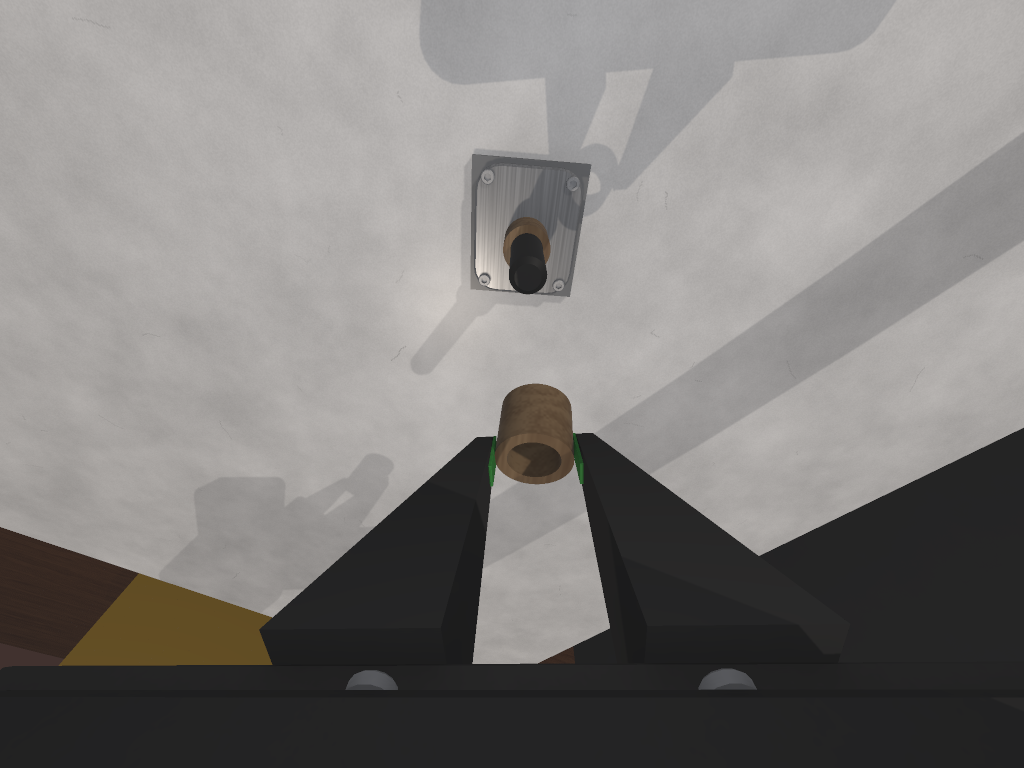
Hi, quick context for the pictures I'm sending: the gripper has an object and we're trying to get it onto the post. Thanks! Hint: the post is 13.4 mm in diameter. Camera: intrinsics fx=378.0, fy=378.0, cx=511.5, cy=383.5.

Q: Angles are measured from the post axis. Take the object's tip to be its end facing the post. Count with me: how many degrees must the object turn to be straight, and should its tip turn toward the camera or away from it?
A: 7 degrees, away from the camera.
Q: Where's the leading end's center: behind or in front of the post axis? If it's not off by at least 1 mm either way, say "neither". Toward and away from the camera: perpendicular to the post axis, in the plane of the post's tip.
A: behind
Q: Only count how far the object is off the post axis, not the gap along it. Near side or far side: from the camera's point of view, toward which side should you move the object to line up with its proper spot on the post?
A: Near side
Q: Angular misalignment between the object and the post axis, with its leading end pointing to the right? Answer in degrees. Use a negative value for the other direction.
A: 4
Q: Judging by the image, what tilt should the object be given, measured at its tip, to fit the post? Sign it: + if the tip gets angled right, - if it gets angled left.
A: -4°
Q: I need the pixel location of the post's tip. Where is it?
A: (528, 277)
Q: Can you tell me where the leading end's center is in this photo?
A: (536, 409)
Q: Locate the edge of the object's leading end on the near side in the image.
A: (534, 382)
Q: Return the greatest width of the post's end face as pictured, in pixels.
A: 27
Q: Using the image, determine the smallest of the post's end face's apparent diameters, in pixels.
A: 27
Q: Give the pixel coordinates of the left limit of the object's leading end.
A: (502, 409)
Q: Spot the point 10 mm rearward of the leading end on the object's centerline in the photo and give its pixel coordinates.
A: (535, 434)
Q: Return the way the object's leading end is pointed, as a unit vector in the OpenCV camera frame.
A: [0.08, -0.64, 0.76]
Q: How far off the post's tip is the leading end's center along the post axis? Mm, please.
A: 40.6 mm
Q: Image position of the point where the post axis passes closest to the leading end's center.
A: (530, 327)
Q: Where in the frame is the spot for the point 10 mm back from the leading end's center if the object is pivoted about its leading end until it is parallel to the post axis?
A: (537, 431)
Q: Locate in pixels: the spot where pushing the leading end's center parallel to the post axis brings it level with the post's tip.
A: (532, 345)
